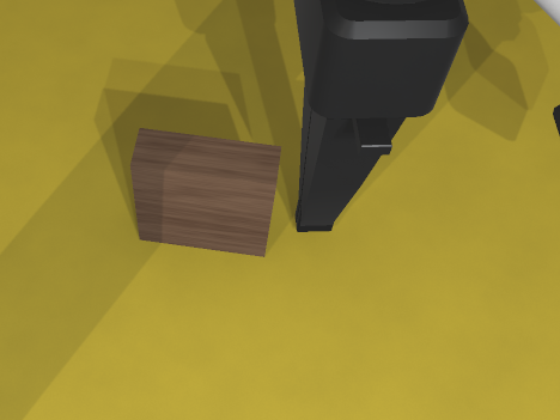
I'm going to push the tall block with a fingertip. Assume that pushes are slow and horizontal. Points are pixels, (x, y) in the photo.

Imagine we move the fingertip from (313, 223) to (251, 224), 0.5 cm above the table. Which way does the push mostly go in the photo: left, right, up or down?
left

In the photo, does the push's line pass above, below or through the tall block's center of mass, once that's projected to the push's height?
Through it

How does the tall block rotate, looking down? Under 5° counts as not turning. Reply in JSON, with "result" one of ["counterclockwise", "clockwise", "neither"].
{"result": "neither"}
